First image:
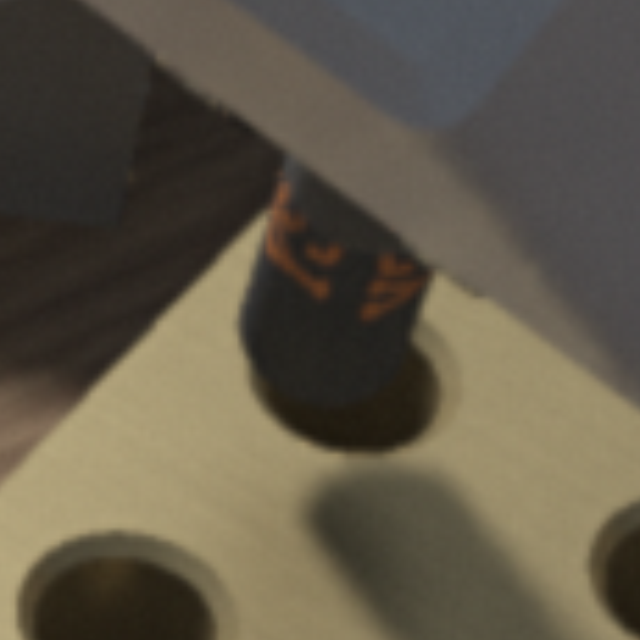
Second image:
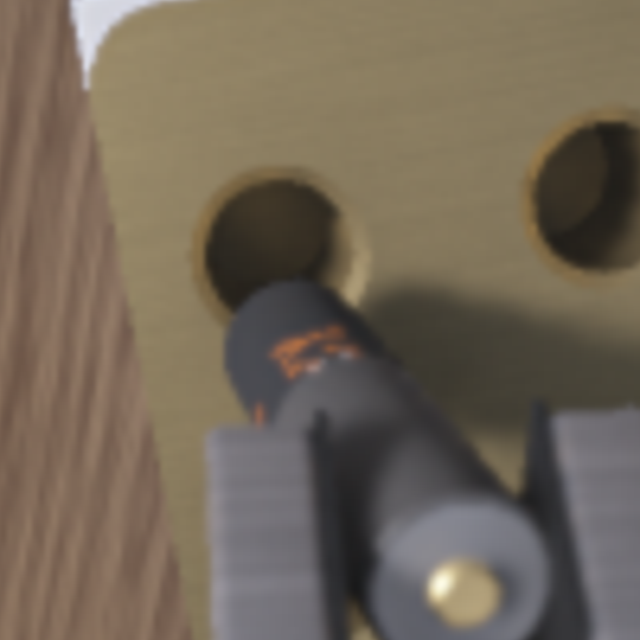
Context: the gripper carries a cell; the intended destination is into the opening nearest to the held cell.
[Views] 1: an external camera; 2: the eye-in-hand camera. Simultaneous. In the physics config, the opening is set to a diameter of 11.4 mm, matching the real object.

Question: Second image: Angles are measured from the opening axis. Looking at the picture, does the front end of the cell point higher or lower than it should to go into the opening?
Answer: higher
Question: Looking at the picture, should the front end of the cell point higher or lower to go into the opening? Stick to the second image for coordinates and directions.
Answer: lower
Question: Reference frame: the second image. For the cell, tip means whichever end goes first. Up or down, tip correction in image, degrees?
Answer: Down 7.2°
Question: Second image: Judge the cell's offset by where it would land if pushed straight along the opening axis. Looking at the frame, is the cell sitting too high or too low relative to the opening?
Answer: Too low
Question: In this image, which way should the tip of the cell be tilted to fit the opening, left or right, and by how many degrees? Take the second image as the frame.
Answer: Right, 8.3 degrees
